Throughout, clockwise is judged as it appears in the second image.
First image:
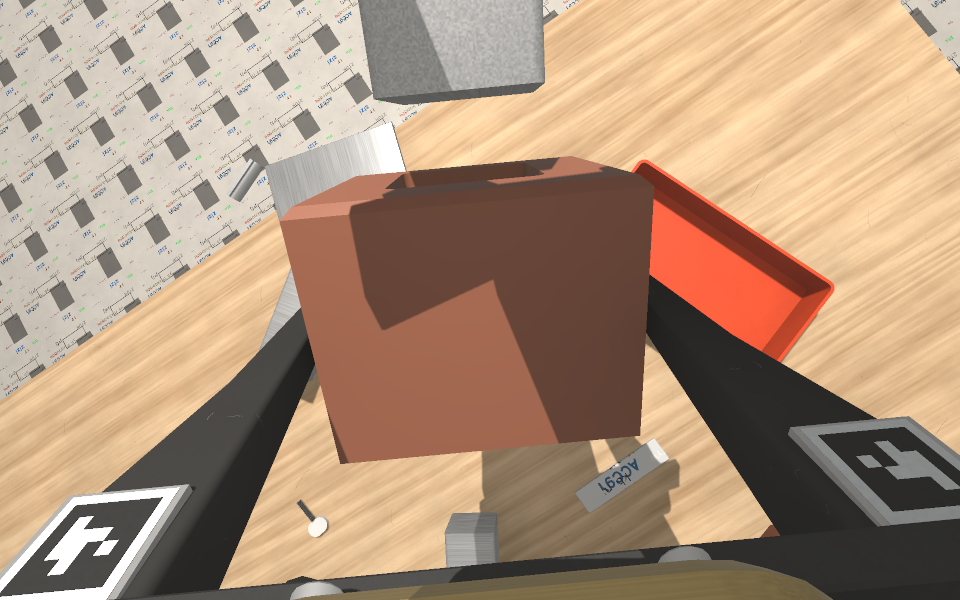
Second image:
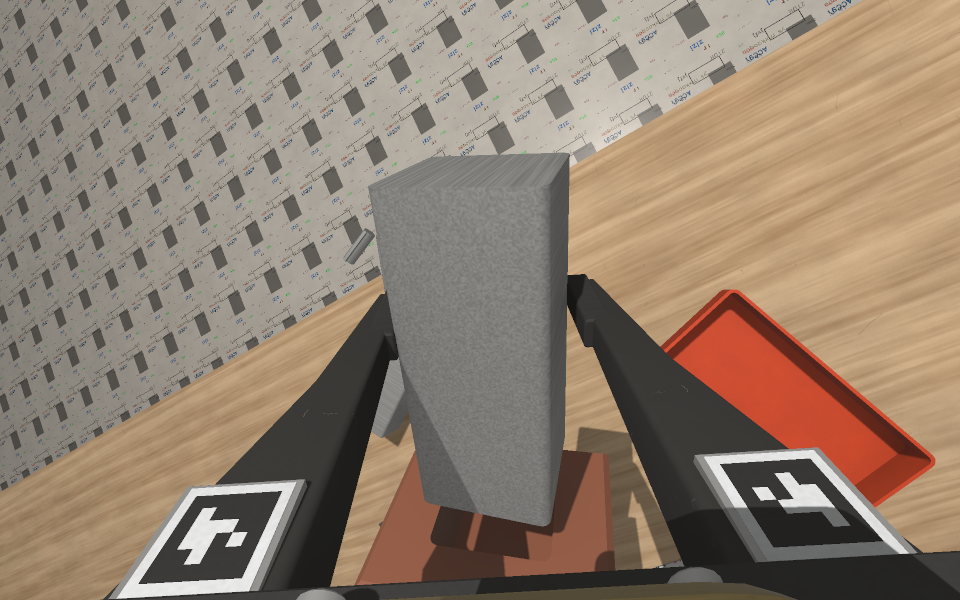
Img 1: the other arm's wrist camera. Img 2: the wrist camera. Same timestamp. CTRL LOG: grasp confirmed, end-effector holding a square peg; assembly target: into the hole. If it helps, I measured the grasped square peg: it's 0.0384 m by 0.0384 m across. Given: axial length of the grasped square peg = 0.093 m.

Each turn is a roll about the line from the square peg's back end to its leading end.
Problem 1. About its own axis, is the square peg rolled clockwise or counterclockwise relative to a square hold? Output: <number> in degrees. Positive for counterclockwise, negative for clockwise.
-17
